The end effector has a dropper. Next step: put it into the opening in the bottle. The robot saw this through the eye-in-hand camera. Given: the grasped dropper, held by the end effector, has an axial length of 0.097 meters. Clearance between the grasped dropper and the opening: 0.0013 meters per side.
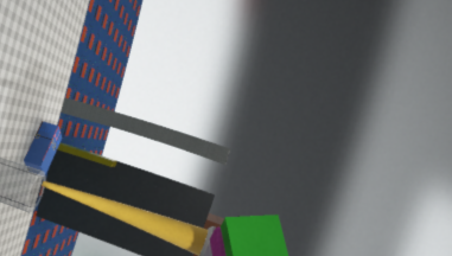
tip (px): [43, 183]
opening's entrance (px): [36, 192]
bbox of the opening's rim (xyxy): [28, 176, 43, 207]
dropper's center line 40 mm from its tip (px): [174, 231]
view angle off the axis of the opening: 72 degrees
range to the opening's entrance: 13.5 cm
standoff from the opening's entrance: 2.5 mm
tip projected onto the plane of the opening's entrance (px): [35, 180]
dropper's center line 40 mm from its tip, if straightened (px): [174, 230]
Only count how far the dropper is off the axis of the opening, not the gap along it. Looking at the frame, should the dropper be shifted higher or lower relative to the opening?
Lower
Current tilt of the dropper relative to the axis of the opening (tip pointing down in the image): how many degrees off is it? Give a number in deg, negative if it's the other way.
0
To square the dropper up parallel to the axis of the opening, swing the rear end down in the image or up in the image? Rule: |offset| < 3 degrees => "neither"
neither
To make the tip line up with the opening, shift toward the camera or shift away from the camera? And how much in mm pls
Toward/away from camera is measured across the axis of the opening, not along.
away, 4.0 mm
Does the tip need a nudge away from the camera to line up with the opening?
yes
